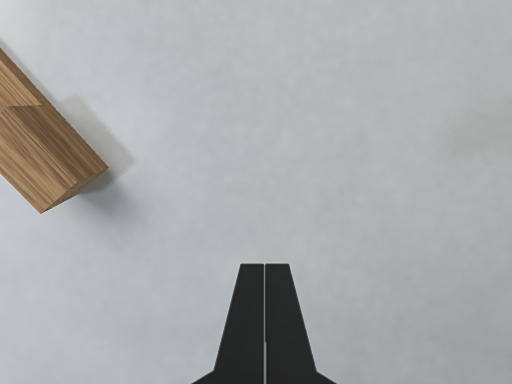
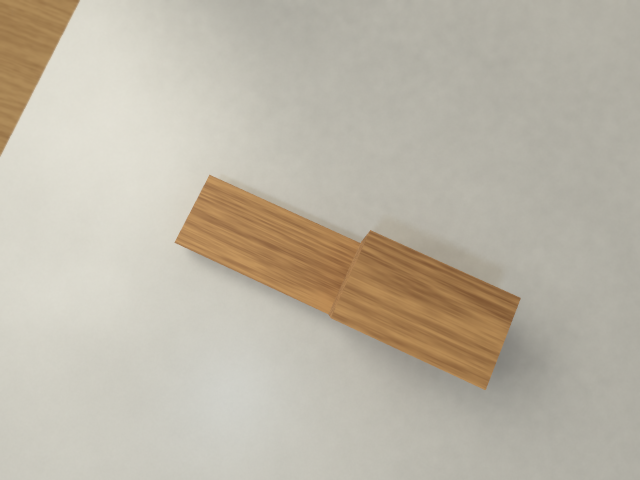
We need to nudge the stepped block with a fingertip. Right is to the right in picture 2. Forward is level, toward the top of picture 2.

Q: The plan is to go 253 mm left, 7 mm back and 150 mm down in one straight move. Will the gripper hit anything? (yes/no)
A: no
